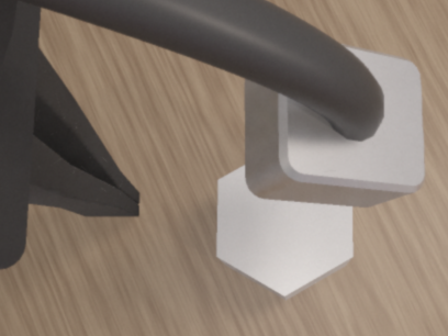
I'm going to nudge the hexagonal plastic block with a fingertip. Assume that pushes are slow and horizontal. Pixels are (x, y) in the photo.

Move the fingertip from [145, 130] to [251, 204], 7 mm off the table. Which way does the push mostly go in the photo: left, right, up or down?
right

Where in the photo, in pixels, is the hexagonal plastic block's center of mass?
[285, 225]

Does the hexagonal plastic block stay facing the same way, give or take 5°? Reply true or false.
true
